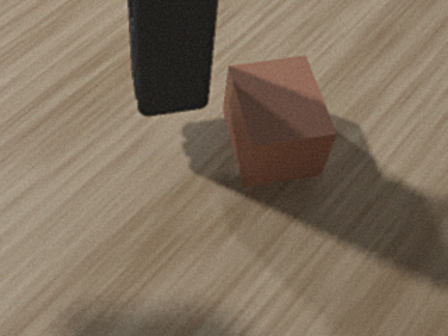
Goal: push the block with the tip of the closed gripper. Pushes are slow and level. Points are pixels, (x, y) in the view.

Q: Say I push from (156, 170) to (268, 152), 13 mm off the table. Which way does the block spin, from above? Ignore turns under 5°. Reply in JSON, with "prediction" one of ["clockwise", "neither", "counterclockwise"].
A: {"prediction": "counterclockwise"}
